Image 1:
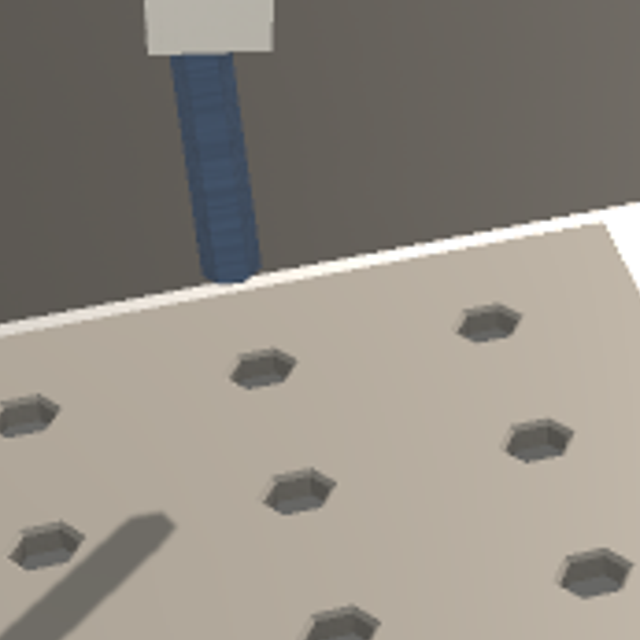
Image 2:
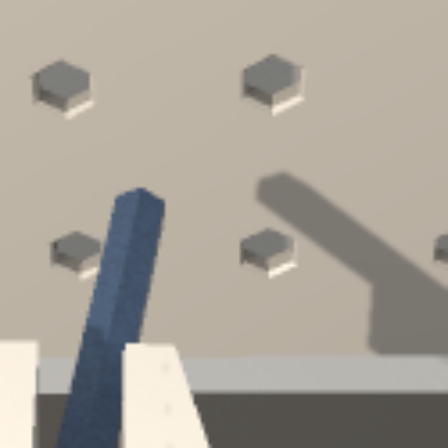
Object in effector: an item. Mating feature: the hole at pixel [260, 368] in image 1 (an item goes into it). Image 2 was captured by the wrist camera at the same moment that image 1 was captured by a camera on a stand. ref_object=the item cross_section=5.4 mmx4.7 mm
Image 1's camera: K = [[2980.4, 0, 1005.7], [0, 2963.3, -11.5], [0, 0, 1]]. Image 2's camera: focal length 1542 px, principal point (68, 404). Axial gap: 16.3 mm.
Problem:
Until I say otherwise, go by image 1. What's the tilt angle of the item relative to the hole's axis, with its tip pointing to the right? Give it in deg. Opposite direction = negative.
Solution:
0.4
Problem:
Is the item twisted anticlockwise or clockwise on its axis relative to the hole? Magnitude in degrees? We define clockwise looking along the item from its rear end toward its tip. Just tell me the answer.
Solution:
clockwise, 4.7°
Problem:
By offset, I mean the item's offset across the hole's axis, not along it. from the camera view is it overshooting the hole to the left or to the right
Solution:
to the left
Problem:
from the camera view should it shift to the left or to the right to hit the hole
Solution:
to the right
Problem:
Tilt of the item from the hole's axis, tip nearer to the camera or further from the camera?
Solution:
nearer
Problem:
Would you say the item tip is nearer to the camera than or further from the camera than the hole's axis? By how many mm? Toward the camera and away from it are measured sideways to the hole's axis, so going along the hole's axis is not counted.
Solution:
nearer, 9 mm
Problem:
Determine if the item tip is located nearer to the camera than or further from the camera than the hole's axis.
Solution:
nearer
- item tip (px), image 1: (232, 274)
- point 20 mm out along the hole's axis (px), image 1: (237, 193)
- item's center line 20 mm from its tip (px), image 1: (204, 76)
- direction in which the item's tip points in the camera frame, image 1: [0.04, 0.93, 0.36]
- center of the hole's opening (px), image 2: (63, 90)
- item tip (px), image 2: (140, 207)
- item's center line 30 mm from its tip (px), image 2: (89, 438)
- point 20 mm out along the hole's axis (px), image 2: (49, 216)
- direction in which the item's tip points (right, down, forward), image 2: [0.17, -0.72, 0.67]
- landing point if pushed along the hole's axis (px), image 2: (145, 104)
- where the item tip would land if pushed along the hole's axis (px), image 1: (252, 419)
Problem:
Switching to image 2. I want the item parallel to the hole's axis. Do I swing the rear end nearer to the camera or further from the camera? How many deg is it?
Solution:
nearer, 0.7°
